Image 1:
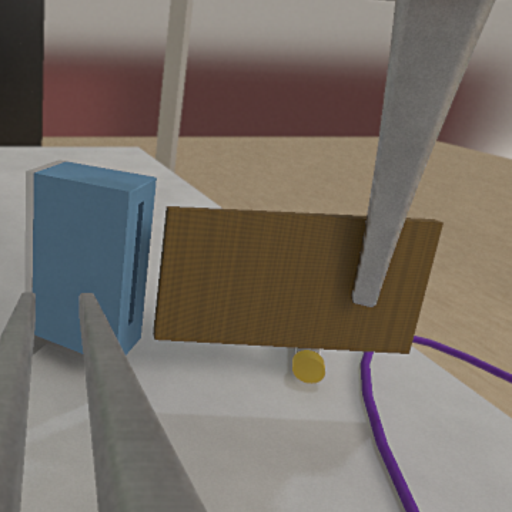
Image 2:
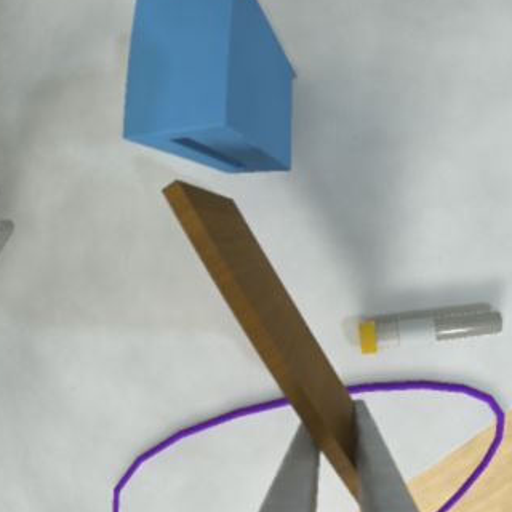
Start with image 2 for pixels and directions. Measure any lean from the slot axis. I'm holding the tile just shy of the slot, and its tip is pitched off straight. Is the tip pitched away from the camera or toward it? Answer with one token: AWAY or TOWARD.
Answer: AWAY
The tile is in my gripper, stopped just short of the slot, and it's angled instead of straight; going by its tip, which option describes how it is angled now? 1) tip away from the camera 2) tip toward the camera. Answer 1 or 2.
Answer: 1
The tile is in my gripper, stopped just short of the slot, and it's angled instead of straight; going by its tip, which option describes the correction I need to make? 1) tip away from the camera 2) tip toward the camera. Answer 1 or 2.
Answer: 2
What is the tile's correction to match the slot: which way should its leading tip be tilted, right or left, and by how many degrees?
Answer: Right, 28 degrees
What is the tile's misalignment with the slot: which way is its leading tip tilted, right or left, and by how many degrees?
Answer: Left, 28 degrees
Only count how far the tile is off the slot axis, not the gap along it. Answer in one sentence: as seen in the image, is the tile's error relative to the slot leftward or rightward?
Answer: Its error is leftward.
